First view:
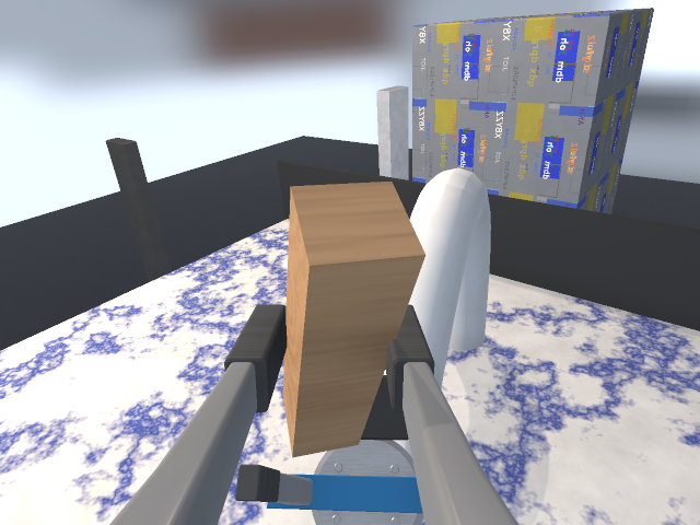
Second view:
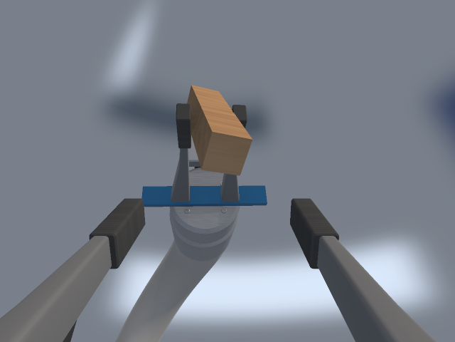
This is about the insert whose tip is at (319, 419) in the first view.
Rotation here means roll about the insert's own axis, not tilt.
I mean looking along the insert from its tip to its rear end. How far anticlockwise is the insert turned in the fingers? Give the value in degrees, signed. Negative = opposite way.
-13
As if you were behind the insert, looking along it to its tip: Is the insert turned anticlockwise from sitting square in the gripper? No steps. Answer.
Yes
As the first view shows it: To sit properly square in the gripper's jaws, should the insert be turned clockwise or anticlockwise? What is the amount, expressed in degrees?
13 degrees clockwise
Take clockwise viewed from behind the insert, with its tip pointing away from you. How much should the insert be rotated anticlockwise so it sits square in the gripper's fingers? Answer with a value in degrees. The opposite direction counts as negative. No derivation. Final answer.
-13
